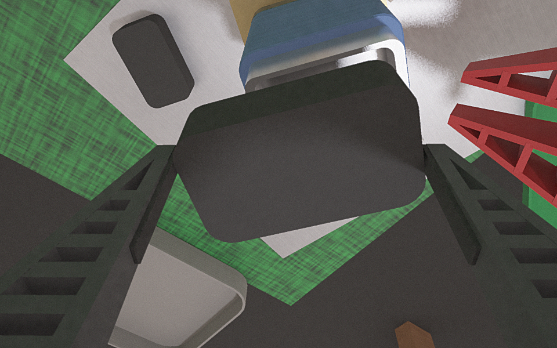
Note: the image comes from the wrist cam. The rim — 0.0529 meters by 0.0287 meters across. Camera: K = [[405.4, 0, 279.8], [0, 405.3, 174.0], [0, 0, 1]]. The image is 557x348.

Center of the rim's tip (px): [328, 99]
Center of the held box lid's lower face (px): [298, 139]
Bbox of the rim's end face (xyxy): [241, 35, 412, 152]
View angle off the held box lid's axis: 29°
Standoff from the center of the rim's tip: 27 mm
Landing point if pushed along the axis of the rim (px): [296, 99]
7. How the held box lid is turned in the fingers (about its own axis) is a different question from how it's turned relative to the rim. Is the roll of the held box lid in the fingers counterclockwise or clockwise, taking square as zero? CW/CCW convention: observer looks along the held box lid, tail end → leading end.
Counterclockwise
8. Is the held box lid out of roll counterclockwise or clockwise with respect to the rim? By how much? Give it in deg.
1° clockwise
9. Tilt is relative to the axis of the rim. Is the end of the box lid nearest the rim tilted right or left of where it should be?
left
